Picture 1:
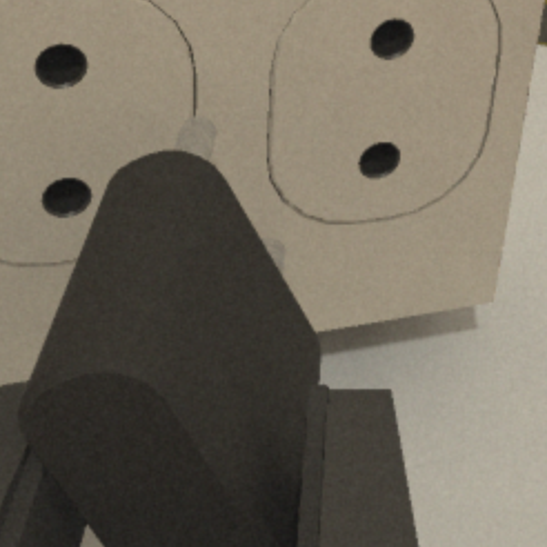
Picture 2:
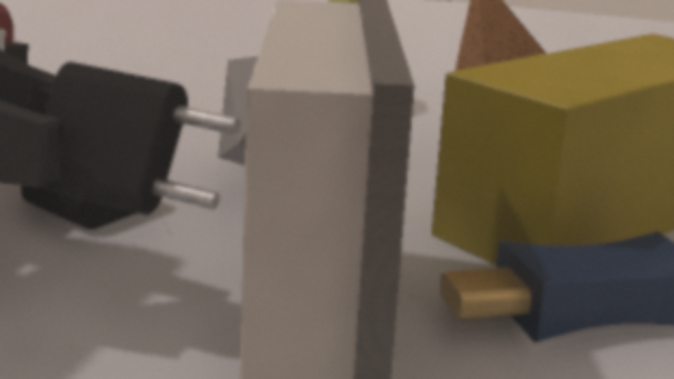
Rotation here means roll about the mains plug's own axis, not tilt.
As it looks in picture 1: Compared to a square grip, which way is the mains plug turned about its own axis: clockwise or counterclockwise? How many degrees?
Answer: Counterclockwise, 25°

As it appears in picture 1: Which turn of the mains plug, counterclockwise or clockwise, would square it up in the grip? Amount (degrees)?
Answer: Clockwise, 25°

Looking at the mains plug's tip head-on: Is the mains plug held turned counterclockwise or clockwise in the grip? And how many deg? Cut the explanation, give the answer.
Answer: Clockwise, 25°
